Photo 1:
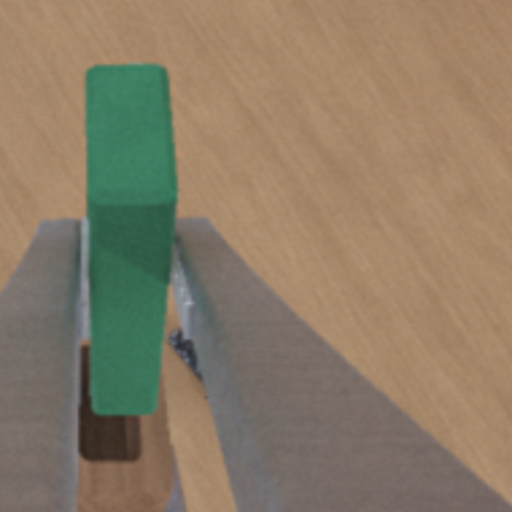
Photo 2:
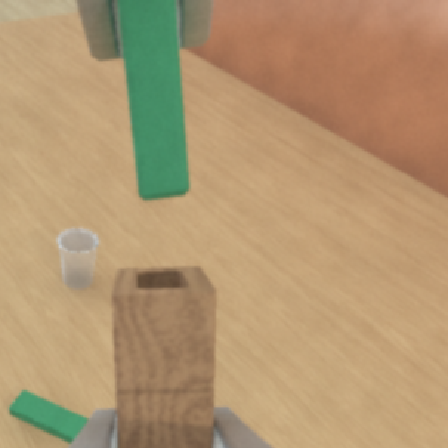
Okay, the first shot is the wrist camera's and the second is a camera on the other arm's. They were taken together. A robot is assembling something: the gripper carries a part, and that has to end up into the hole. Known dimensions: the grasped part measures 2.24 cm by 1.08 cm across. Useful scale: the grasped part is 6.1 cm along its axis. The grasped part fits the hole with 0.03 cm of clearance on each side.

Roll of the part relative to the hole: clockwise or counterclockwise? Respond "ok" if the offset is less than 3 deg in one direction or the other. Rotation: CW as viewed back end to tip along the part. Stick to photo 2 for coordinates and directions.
ok
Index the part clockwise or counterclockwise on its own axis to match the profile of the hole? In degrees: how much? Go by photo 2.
counterclockwise, 1 deg
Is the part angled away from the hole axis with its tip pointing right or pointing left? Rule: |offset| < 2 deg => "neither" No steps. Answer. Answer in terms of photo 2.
right
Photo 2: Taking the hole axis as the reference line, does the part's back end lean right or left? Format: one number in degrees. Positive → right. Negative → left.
-5
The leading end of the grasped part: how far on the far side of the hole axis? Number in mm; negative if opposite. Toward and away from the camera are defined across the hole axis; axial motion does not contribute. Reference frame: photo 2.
-0.4
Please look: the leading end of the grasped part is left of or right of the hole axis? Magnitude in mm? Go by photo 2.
right, 0.8 mm
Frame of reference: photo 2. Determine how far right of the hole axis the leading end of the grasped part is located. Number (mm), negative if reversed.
0.8
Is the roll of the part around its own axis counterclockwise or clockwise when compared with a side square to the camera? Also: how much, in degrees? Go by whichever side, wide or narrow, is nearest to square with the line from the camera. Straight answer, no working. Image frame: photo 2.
counterclockwise, 1 deg
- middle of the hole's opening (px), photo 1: (107, 400)
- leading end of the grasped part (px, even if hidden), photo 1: (122, 355)
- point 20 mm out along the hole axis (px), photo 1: (117, 349)
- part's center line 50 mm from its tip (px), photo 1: (127, 179)
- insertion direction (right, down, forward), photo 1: [-0.03, 0.64, 0.77]
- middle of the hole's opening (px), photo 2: (160, 278)
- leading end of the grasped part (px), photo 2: (163, 195)
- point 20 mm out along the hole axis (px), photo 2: (159, 189)
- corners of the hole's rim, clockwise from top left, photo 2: (136, 271), (181, 269), (189, 287), (136, 289)
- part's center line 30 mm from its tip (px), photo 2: (149, 44)
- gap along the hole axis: 18.7 mm
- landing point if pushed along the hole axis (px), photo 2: (164, 278)
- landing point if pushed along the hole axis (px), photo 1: (111, 403)
